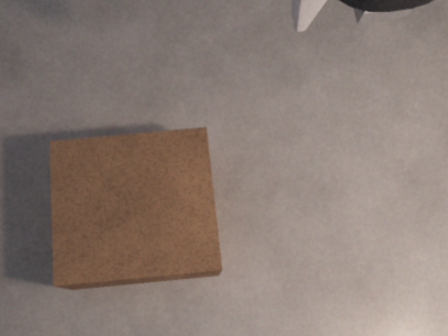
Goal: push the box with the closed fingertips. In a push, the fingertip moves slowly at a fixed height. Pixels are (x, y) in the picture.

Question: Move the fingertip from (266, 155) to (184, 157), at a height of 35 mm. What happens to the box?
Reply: It slides, and turns counterclockwise by about 10° (seen from above).
